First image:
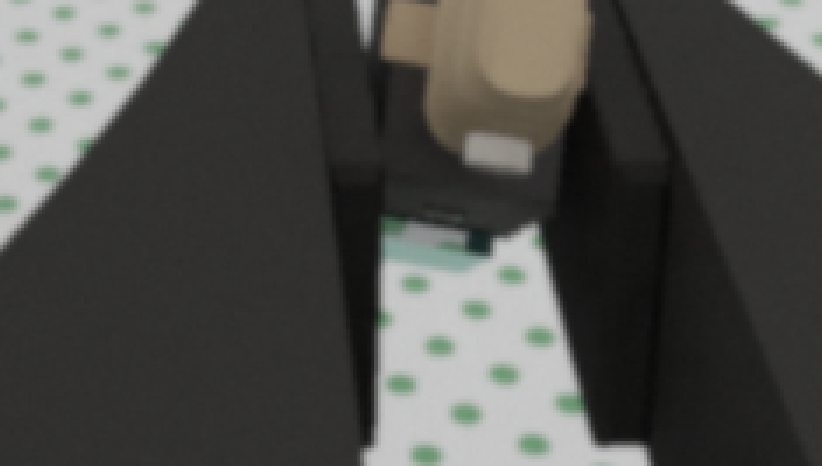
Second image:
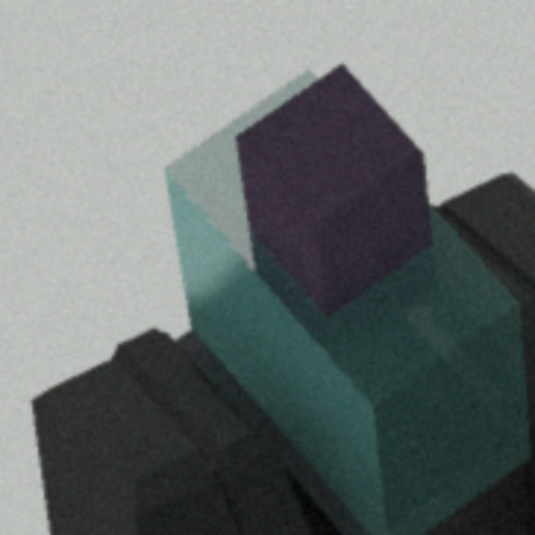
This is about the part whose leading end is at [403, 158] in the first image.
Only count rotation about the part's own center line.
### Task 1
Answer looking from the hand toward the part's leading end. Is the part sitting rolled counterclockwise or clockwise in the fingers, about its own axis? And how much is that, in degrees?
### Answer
clockwise, 10°
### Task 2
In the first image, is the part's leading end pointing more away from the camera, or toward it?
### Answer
away
